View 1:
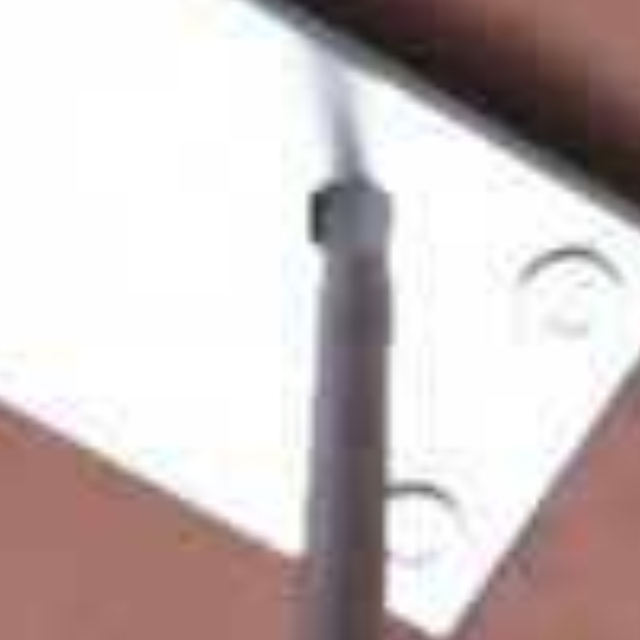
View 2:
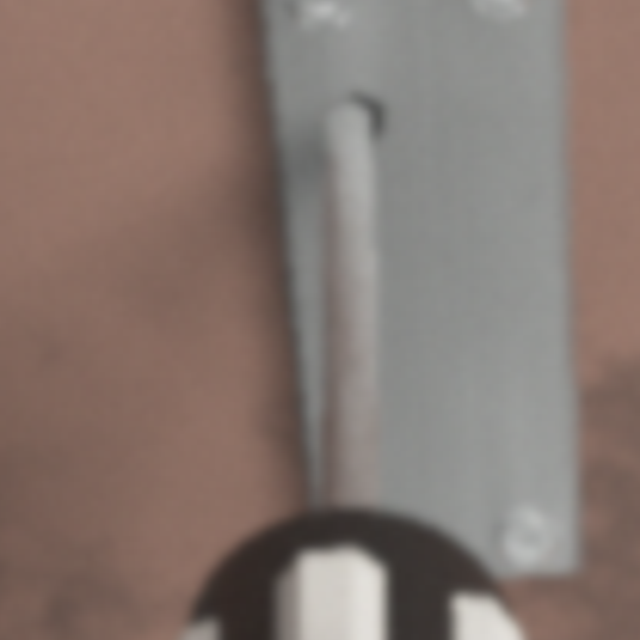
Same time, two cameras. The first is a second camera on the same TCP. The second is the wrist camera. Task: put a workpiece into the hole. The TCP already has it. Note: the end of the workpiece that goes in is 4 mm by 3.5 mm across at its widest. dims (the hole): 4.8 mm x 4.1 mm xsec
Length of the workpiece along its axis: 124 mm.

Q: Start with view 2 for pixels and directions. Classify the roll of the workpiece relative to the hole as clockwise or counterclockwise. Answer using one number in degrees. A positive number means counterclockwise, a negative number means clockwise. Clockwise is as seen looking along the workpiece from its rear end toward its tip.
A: -5
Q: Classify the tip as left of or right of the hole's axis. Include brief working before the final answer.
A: Tip at (348, 120), hole at (357, 120)
Gap along the axis ≈ 0.2 mm
Pushed straight in, it lands at (348, 119)
Its miss has a component of 9.9 px left
Scale that way ≈ 11.28 px/mm
Offset = 9.9 / 11.28 = 0.9 mm
So: Left
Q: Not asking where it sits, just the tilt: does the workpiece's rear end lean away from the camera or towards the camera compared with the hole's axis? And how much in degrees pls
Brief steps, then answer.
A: If it were straight, the workpiece would be seen about 22° from end-on
It's seen about 23° from end-on
Its rear end leans 23 - 22 = 1° away from the camera, so its tip points towards the camera
So: 1 degree away
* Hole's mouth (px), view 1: (349, 218)
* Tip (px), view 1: (359, 206)
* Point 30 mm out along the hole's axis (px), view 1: (346, 481)
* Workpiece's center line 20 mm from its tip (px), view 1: (352, 371)
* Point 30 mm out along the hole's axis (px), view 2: (359, 264)
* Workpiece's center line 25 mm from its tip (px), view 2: (348, 244)
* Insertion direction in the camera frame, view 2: [-0.01, -0.60, 0.80]
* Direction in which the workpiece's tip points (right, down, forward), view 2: [-0.01, -0.61, 0.79]
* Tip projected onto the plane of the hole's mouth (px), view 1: (359, 205)
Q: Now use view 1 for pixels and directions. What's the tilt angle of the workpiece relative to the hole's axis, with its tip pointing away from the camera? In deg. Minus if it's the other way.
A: +1
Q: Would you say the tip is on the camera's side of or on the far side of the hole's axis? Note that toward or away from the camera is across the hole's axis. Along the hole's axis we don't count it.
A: Camera's side
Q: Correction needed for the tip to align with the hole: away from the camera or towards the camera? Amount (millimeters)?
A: 0.7 mm away
